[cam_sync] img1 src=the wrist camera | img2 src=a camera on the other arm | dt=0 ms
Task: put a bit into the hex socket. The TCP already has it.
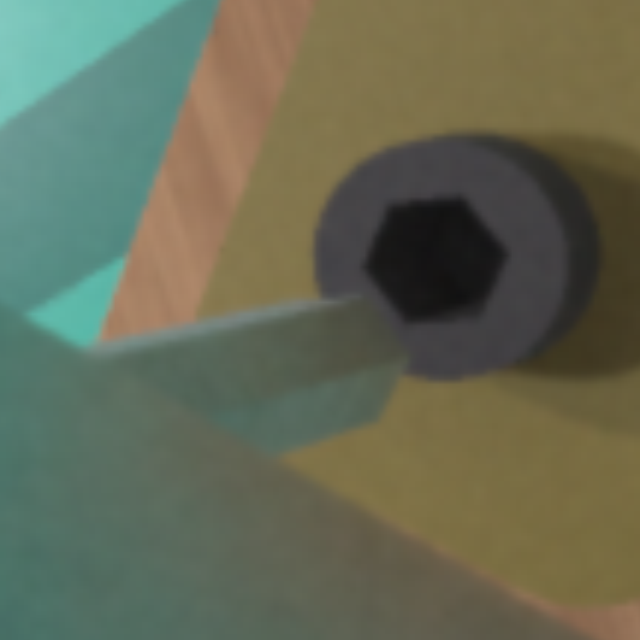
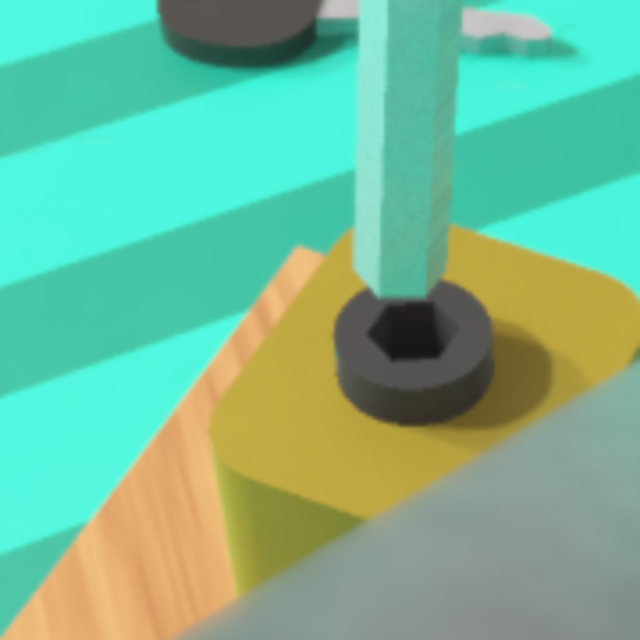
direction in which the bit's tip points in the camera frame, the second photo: [-0.13, 0.67, 0.73]
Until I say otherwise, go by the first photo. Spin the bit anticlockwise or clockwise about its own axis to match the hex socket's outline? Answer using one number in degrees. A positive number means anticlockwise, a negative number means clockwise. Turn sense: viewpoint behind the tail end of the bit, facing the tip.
1
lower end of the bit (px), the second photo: [400, 274]
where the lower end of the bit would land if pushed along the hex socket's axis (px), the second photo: [406, 364]
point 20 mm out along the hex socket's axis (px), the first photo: [256, 309]
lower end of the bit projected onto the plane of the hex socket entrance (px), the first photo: [427, 330]
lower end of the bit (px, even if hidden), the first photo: [339, 359]
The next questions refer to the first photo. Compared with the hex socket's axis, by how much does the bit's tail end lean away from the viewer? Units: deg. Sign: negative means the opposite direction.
-5
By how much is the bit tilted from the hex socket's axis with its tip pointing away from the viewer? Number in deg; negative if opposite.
5
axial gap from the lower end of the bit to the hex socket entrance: 10.6 mm
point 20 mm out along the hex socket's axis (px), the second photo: [401, 155]
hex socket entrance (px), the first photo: [433, 260]
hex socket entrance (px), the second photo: [413, 331]
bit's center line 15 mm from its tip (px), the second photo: [406, 127]
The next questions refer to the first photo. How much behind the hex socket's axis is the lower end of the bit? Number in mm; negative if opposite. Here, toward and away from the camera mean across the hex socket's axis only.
1.7
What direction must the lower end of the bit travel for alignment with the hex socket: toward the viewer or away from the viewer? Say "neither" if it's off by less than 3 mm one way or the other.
neither
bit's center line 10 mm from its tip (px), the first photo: [259, 381]
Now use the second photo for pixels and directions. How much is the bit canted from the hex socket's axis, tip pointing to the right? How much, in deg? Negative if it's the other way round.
-5
